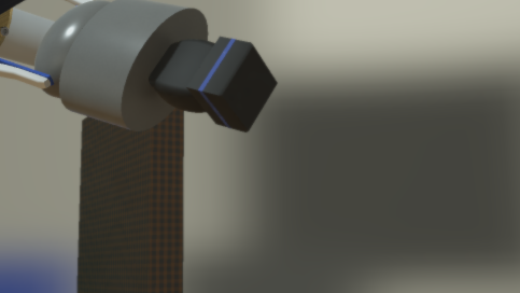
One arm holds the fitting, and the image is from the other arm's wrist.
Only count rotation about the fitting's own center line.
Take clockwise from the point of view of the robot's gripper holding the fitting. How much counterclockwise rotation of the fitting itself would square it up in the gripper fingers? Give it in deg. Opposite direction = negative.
19

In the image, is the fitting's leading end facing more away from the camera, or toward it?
Toward

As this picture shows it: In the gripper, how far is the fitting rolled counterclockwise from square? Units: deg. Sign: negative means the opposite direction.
19

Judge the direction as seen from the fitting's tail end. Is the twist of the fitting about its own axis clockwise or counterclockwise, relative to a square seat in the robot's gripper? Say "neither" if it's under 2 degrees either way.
Clockwise

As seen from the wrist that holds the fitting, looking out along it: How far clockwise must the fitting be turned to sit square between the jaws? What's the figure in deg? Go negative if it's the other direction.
-19
